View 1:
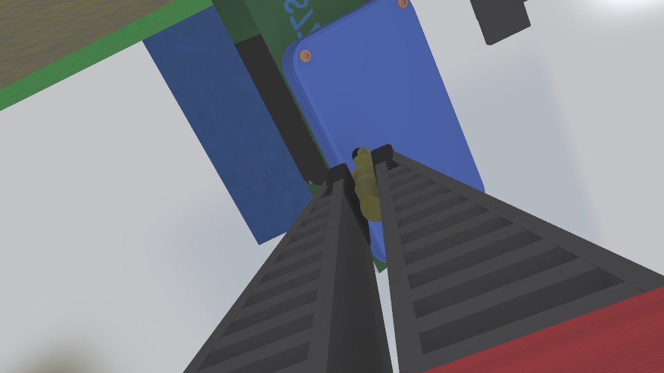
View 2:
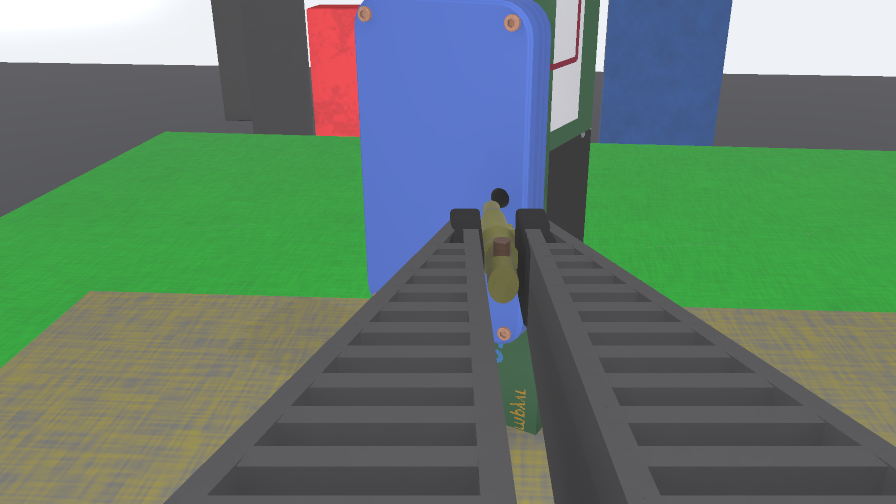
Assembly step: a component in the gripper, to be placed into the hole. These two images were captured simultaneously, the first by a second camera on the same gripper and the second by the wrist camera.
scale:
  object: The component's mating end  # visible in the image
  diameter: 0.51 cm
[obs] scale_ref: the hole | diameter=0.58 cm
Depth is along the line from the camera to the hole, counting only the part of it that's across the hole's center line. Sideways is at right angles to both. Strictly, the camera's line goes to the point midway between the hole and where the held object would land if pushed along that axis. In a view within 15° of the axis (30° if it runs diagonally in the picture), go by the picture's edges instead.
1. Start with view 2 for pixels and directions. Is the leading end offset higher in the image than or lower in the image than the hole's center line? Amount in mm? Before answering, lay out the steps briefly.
Leading end at (491, 208), hole at (499, 198)
Gap along the axis ≈ 5.2 mm
Pushed straight in, it lands at (499, 203)
Its miss has a component of 4.3 px toward the bottom of the picture
Scale that way ≈ 3.41 px/mm
Offset = 4.3 / 3.41 = 1.3 mm
Answer: 1.3 mm lower
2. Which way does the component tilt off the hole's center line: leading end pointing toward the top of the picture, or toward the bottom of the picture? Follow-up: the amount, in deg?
17 degrees up
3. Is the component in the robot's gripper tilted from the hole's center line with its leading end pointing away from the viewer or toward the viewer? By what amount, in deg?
26 degrees away
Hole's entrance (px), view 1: (358, 155)
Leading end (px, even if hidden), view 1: (363, 152)
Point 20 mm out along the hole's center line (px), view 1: (385, 158)
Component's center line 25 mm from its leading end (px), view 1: (367, 175)
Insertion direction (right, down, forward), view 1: [-0.46, -0.11, 0.88]
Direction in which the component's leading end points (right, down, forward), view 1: [0.00, -0.38, 0.93]
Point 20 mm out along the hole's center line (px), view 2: (465, 218)
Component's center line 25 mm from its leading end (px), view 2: (496, 239)
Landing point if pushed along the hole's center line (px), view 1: (357, 151)
